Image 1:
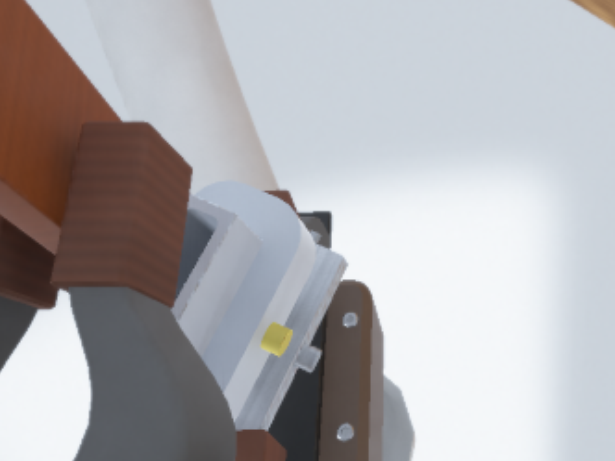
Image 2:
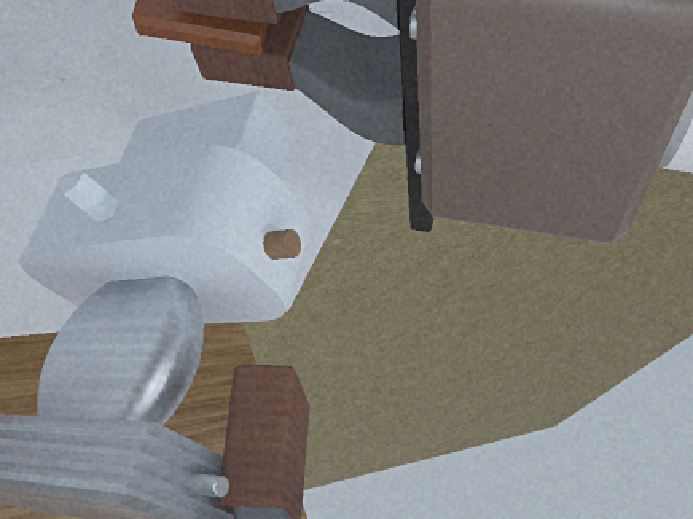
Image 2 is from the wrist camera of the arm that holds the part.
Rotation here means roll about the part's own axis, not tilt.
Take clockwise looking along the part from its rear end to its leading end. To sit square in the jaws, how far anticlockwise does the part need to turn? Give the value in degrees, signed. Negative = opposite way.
-25.3

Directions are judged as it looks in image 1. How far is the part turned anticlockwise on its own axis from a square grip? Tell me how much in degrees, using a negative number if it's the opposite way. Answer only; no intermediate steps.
-25.3

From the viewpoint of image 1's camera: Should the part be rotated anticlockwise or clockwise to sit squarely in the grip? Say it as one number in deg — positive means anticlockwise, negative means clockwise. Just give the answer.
25.3

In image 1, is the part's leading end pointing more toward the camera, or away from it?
toward

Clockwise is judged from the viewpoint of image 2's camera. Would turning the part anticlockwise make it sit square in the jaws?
no
